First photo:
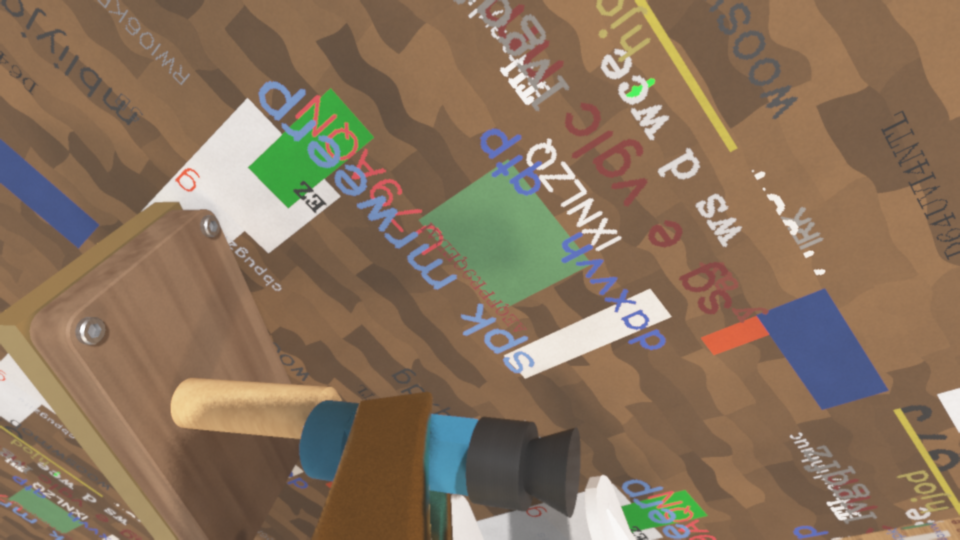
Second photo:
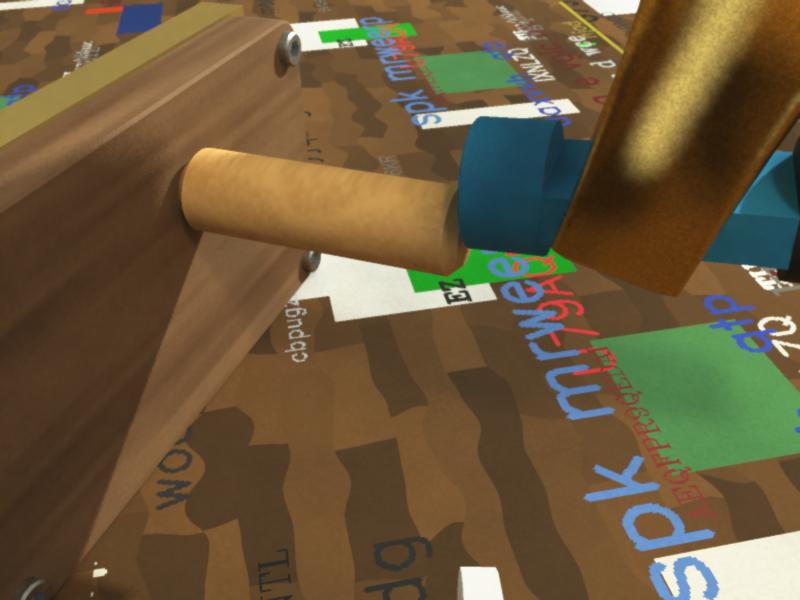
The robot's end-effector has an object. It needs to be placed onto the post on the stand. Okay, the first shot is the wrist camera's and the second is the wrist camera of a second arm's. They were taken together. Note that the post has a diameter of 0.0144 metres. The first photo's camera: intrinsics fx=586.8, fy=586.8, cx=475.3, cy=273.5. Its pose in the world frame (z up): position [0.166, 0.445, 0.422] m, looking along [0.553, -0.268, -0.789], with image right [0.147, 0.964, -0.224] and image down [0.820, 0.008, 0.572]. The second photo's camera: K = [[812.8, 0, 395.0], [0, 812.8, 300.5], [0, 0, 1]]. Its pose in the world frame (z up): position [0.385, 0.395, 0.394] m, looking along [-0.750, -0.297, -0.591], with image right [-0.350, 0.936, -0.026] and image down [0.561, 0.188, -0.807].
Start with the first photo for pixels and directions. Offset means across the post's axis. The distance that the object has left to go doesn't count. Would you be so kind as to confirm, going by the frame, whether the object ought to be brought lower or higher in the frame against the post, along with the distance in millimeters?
Higher, 6.4 mm
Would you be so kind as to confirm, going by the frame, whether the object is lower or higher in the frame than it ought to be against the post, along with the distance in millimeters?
Lower, 6.4 mm
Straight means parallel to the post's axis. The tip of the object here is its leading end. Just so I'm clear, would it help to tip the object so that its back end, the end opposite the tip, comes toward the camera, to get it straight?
No
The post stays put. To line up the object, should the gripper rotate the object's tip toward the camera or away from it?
Rotate the tip 3° toward the camera.
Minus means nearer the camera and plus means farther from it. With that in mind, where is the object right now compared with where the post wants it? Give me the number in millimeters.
-5.9 mm
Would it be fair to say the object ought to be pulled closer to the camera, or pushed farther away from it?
pushed
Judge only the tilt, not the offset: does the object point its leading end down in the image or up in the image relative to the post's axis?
up
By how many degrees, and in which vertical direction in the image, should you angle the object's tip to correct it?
2° down
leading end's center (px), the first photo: x=322, y=438
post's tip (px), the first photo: x=334, y=414
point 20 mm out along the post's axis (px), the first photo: x=402, y=419
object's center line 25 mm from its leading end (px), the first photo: x=409, y=450
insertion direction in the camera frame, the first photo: [-0.96, -0.01, 0.27]
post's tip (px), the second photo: x=467, y=233
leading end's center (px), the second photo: x=474, y=183
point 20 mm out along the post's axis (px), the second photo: x=596, y=255
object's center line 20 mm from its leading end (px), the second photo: x=611, y=193
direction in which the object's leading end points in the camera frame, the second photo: [-0.94, -0.12, 0.31]
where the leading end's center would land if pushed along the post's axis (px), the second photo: x=469, y=182
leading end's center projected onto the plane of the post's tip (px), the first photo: x=319, y=438
